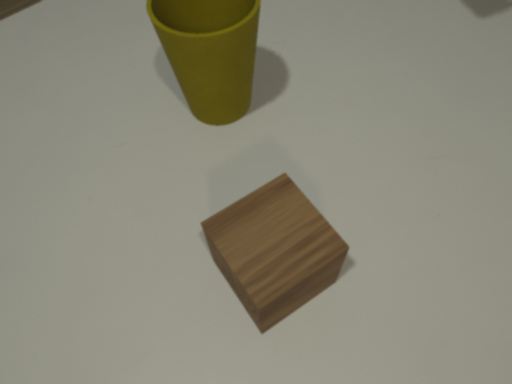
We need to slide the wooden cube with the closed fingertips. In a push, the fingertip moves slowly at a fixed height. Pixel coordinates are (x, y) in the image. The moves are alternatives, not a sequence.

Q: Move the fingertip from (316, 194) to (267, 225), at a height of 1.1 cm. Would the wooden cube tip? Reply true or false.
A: false

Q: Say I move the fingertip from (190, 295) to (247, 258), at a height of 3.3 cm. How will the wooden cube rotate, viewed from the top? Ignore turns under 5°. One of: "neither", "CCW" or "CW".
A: CW

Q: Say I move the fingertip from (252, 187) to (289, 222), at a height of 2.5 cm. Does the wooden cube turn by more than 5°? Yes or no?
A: Yes

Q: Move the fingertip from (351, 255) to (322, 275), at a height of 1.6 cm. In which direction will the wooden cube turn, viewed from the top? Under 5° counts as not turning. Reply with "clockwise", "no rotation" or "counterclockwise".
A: clockwise

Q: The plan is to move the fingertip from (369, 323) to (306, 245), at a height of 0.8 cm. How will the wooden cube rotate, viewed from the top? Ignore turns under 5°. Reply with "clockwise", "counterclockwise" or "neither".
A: counterclockwise

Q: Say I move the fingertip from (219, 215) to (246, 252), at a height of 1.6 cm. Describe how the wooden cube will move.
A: It slides, and turns counterclockwise by about 15° (seen from above).

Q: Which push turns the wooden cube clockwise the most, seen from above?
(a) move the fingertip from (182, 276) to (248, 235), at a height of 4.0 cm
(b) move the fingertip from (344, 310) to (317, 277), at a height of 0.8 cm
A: (a)

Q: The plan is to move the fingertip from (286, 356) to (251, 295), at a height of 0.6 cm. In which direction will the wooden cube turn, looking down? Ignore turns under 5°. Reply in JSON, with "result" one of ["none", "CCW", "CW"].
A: {"result": "CW"}
